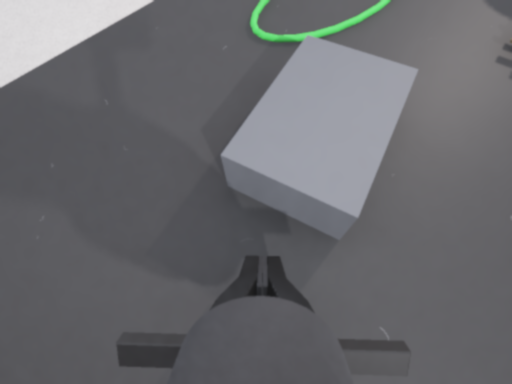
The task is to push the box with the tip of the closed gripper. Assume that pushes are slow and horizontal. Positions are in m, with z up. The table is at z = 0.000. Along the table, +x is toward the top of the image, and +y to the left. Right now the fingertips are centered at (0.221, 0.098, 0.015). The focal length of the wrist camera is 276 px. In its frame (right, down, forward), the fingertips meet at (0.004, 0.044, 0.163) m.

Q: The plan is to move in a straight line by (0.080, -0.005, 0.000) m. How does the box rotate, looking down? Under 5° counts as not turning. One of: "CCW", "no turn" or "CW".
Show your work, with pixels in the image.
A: The push goes from (262, 265) to (268, 153).
In the image, it goes mostly up.
The center of mass is at (322, 128). Projected to the push's height, it's at (320, 132).
The push's line passes left of the center of mass.
Pushing up, left of the center of mass, turns it clockwise.
Answer: CW

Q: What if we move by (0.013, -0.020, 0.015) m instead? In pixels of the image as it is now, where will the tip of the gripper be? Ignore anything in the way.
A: (297, 236)

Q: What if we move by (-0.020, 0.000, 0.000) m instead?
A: (263, 302)

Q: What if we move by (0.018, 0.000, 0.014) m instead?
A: (262, 228)

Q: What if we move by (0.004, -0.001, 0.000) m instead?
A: (264, 258)

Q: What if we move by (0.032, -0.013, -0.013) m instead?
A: (280, 222)

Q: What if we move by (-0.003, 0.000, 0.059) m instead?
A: (263, 242)
